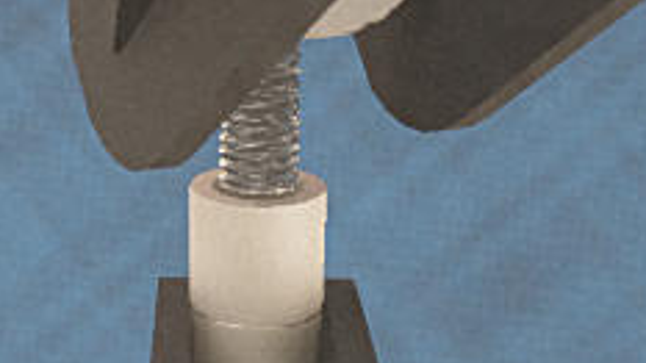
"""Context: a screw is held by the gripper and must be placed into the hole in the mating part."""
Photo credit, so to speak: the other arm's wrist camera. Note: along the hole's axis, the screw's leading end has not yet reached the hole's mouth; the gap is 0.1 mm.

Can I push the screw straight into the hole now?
Yes. It's lined up and straight, so guide it straight in.
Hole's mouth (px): (258, 185)
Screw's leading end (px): (258, 183)
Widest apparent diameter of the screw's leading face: 78 px
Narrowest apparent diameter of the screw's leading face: 24 px
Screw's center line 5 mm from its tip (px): (259, 117)
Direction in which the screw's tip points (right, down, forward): [0.00, 0.95, 0.30]
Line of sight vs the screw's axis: 72°
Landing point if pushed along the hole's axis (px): (258, 185)
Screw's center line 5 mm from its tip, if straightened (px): (259, 117)
